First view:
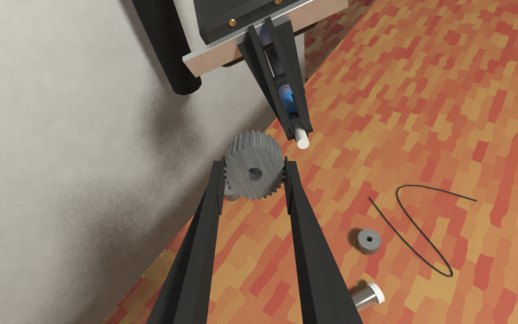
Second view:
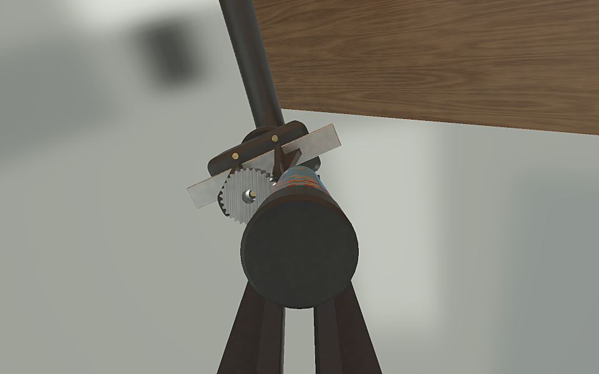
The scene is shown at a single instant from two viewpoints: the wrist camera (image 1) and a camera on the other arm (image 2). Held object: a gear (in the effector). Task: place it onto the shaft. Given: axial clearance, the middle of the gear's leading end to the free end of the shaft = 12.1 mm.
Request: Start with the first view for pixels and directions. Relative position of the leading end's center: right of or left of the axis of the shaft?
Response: Left

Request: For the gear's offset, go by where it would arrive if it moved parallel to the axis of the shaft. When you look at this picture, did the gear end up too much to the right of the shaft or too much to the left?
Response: left

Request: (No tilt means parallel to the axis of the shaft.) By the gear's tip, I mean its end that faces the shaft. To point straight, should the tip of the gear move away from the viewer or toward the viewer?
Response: toward

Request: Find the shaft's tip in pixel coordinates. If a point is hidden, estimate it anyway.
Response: (303, 143)

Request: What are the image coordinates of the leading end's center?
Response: (254, 155)

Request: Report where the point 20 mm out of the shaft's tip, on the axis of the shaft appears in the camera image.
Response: (309, 162)

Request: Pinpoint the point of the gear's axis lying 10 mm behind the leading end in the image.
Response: (254, 164)

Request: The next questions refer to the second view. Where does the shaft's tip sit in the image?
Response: (299, 178)

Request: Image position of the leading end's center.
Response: (248, 196)

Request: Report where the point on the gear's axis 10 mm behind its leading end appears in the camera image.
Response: (252, 195)

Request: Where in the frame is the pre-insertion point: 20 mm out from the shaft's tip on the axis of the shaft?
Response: (299, 174)

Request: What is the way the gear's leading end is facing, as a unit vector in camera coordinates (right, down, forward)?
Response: [-0.02, 0.05, -1.00]

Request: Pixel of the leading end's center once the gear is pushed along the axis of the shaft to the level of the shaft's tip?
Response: (244, 200)

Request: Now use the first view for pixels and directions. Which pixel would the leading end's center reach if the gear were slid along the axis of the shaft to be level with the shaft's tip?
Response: (254, 144)

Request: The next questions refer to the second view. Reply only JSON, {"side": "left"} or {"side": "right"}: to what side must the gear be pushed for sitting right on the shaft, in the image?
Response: {"side": "right"}
